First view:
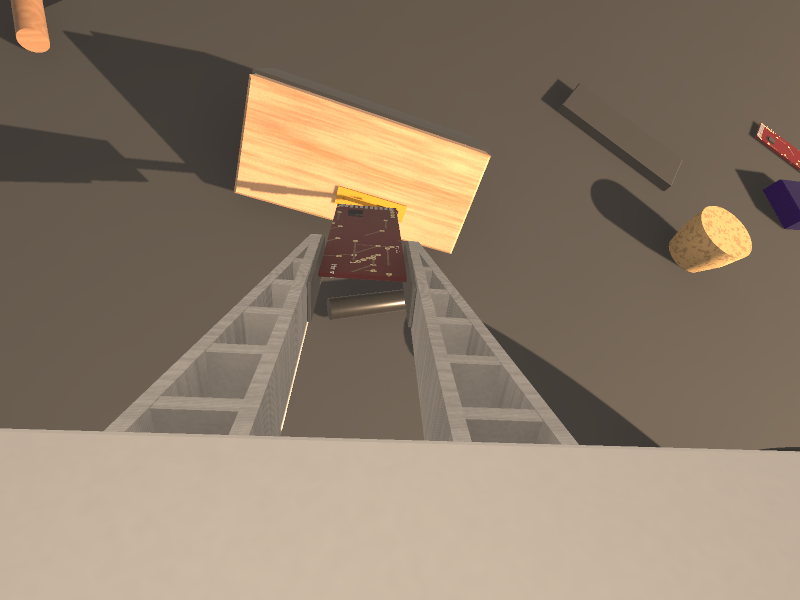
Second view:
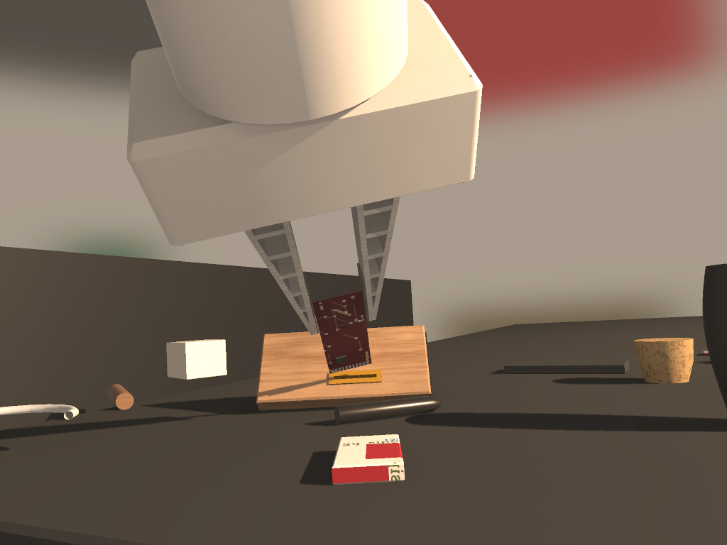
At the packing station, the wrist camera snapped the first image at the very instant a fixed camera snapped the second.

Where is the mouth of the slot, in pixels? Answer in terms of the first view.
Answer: [370, 205]

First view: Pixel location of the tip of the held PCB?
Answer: [367, 207]

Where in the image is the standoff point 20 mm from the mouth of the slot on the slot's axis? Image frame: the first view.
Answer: [370, 219]

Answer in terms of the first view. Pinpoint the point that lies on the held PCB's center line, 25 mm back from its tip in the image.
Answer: [365, 227]

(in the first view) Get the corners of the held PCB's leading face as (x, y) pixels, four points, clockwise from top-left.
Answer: [337, 203], [396, 208], [396, 211], [337, 207]

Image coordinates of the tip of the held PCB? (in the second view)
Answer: [350, 367]

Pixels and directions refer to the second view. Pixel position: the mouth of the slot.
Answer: [355, 376]

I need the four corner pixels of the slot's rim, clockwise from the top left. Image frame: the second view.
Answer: [333, 376], [376, 373], [376, 377], [333, 379]

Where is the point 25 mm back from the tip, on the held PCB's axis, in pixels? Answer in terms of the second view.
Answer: [346, 344]

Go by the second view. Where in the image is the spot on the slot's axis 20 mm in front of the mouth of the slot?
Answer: [352, 358]

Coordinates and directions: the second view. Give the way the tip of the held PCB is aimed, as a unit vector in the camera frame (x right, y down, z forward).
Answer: [0.08, 0.63, 0.77]

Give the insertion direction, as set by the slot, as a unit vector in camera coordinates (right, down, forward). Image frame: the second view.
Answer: [0.08, 0.63, 0.77]

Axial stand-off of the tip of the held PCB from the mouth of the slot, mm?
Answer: 8.8 mm

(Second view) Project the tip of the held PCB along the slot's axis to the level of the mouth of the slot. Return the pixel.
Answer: [351, 375]

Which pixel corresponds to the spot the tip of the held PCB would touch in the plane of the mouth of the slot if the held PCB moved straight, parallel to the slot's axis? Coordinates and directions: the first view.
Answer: [367, 201]

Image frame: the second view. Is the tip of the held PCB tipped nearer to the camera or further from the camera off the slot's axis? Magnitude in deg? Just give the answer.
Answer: 0°

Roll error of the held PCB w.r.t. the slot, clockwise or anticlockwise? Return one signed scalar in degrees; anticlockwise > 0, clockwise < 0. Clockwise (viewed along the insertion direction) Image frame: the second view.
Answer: 12

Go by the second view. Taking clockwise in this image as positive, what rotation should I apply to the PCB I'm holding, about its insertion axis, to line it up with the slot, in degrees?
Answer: +12°

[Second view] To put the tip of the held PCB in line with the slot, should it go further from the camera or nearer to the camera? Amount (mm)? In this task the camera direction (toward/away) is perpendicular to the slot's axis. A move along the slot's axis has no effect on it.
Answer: 1.3 mm nearer

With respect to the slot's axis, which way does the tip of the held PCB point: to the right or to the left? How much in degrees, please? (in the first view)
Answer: 0°

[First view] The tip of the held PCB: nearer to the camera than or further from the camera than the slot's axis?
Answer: nearer

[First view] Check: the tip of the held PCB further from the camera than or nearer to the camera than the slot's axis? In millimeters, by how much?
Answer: 1.4 mm nearer
